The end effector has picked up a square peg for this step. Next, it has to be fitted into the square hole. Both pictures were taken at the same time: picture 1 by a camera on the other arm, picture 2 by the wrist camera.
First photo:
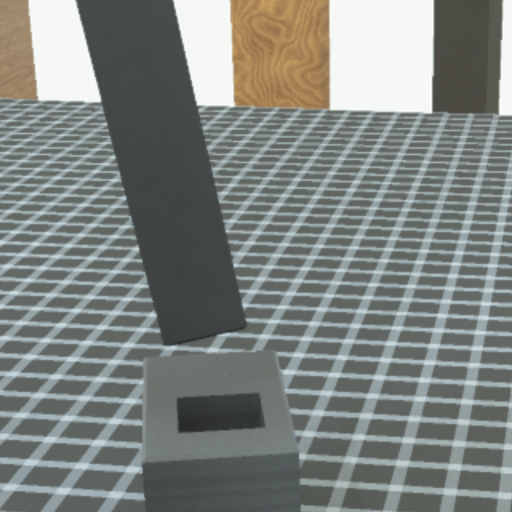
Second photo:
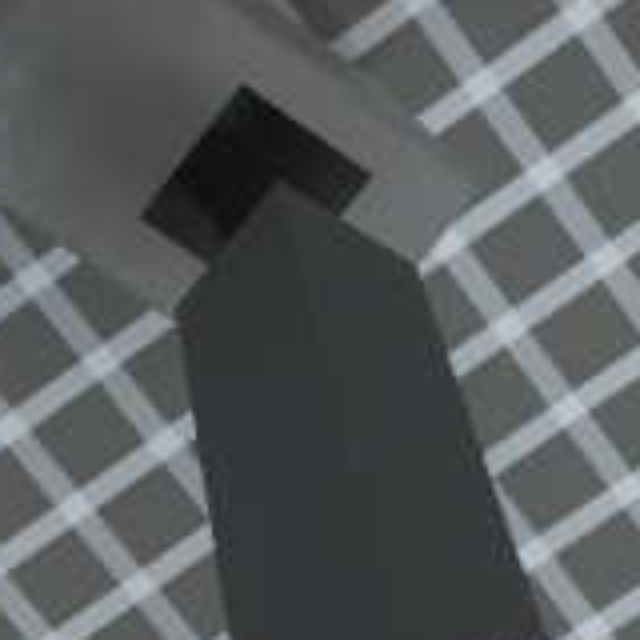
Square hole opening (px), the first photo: (220, 412)
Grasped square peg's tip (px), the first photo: (203, 324)
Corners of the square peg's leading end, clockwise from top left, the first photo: (164, 320), (235, 304), (243, 329), (168, 346)
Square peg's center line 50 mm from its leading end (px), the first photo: (134, 39)
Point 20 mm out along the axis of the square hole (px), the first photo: (214, 309)
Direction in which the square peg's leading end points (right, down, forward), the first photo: [0.17, 0.89, 0.42]
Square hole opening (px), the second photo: (255, 196)
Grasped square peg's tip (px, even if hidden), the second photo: (293, 283)
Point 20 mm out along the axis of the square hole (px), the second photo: (305, 263)
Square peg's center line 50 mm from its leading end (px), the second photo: (374, 600)
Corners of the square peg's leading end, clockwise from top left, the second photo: (278, 187), (403, 264), (308, 376), (186, 302)
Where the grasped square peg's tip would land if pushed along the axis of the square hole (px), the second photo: (251, 223)
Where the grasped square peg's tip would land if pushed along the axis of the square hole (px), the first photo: (207, 415)
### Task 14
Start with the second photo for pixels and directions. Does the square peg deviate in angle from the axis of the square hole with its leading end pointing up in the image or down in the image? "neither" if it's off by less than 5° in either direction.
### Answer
Up
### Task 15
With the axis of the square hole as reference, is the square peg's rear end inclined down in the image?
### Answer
Yes
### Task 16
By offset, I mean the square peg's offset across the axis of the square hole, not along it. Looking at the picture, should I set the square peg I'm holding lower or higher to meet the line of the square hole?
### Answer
higher
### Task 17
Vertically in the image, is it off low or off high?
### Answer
Low
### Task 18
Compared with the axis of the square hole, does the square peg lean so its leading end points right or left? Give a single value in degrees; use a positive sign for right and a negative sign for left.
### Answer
6
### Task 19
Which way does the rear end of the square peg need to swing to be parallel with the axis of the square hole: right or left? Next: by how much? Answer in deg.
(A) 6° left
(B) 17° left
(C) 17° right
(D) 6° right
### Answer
D
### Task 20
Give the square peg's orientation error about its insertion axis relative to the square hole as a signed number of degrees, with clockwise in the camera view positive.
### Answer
-3°
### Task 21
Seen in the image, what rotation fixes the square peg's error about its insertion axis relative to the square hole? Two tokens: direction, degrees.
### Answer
clockwise 3
